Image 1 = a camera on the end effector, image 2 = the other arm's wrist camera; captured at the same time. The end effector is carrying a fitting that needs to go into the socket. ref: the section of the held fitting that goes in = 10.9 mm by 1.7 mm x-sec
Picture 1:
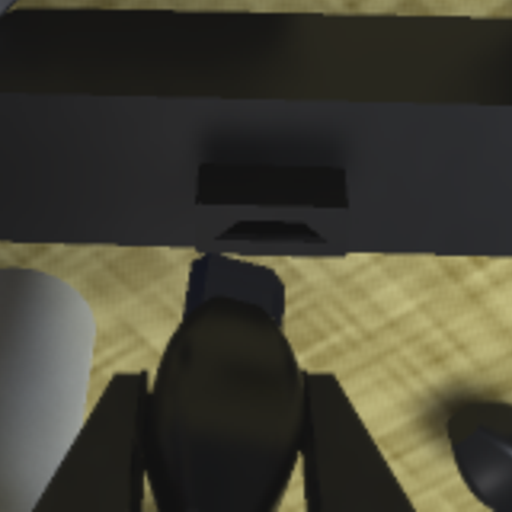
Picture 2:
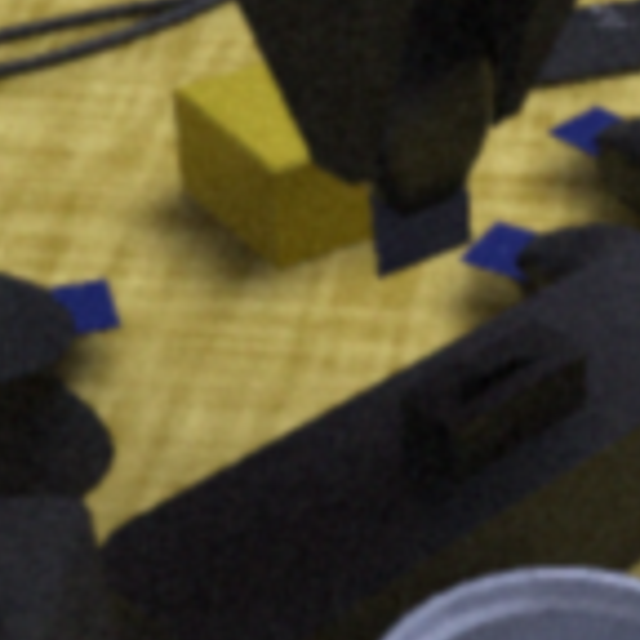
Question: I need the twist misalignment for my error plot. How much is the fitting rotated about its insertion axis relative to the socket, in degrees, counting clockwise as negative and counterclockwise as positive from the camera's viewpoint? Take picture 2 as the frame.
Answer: -13°
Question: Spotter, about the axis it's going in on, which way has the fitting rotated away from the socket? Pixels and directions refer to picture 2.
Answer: Clockwise
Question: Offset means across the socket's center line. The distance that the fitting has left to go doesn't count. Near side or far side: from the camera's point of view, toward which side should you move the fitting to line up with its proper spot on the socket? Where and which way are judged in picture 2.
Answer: Near side
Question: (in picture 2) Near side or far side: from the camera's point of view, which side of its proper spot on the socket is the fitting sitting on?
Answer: Far side
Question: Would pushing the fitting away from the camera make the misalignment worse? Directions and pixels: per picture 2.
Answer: Yes
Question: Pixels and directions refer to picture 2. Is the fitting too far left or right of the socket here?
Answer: left
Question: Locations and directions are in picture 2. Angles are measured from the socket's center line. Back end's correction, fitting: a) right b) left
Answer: a
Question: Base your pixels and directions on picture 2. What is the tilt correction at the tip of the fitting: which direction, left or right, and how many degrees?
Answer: Left, 3°
